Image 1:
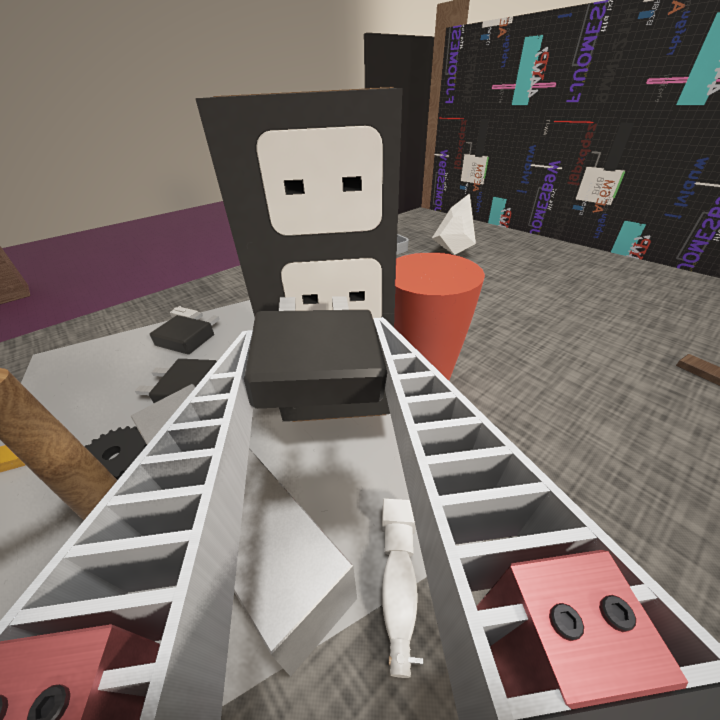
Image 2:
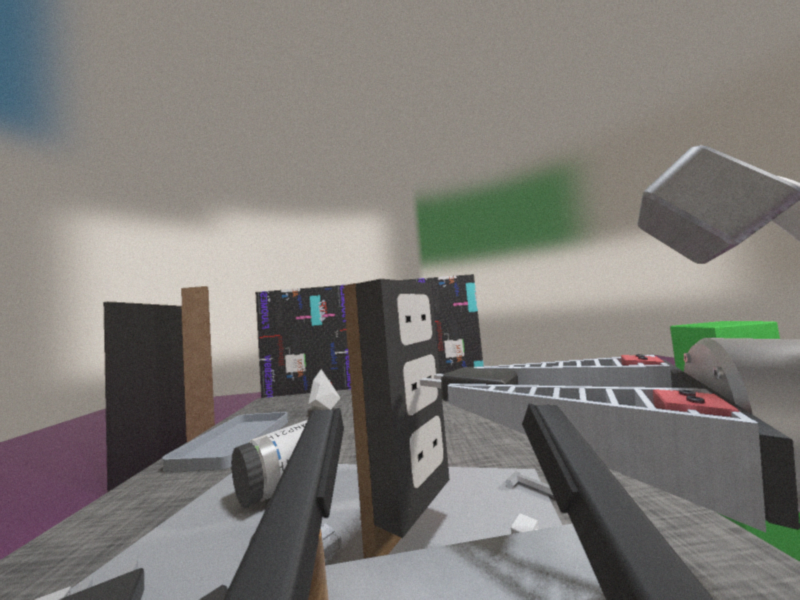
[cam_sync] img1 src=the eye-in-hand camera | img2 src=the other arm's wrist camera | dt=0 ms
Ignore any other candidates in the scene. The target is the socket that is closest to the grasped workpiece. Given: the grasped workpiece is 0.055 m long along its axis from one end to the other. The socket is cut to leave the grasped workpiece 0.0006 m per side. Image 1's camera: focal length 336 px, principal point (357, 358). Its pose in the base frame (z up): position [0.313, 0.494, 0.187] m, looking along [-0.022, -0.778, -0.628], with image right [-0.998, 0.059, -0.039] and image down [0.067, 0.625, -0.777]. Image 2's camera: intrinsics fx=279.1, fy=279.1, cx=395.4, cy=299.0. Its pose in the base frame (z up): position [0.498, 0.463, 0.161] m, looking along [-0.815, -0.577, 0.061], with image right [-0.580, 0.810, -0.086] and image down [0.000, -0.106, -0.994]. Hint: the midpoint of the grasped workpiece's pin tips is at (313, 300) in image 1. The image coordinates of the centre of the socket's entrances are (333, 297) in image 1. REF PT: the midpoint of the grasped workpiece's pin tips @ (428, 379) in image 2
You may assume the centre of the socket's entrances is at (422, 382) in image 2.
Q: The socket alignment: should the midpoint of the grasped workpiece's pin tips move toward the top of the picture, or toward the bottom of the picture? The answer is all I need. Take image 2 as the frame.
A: down
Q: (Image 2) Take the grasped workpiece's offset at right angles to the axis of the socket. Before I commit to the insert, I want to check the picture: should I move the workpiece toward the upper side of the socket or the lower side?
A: Move it toward the lower side in the picture.
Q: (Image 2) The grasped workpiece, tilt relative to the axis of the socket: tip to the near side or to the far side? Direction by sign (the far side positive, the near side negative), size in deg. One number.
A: -4
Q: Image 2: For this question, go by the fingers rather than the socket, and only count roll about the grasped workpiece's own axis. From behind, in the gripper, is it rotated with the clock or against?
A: with
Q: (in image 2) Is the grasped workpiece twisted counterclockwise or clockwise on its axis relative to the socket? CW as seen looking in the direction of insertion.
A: clockwise
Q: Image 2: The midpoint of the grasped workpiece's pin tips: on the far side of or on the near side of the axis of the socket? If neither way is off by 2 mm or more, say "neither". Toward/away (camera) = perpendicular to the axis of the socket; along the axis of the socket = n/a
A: near side
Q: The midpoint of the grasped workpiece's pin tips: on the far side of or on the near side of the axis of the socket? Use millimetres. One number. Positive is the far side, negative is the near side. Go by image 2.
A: -9.3
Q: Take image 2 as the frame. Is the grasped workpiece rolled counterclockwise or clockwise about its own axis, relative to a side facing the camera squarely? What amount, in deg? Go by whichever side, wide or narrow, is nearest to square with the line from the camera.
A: counterclockwise, 11°
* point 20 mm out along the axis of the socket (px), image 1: (333, 320)
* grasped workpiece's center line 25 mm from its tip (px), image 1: (315, 335)
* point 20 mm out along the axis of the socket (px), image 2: (446, 384)
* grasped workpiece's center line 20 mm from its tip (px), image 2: (456, 382)
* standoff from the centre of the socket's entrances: 10.6 mm
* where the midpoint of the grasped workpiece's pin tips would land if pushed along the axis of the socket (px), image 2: (415, 378)
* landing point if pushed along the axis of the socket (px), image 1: (314, 289)
